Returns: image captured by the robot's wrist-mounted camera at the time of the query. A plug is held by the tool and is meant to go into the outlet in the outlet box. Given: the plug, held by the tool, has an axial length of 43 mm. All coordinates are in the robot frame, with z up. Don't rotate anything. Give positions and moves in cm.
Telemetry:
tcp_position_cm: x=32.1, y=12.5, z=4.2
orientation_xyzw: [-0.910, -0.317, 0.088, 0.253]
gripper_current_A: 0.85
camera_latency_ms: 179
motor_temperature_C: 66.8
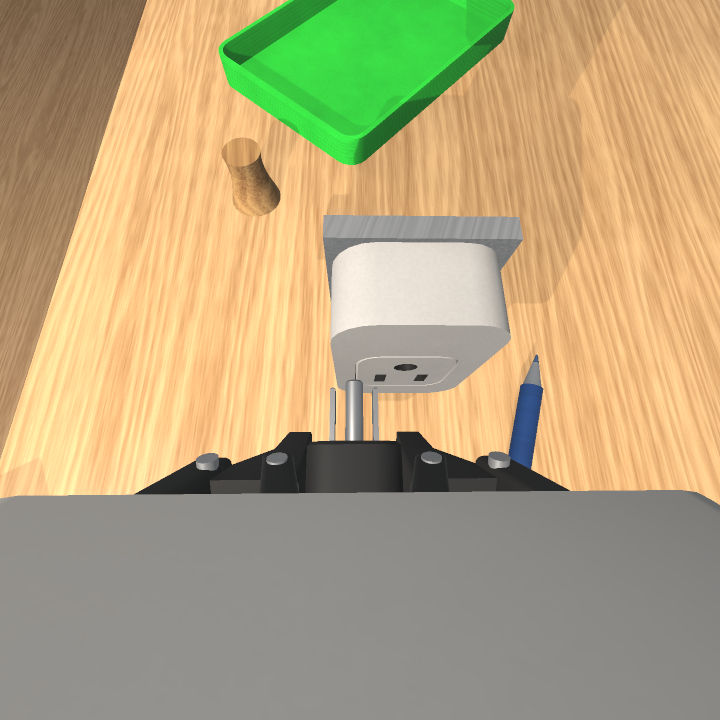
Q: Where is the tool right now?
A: x=32.1, y=12.5, z=4.2
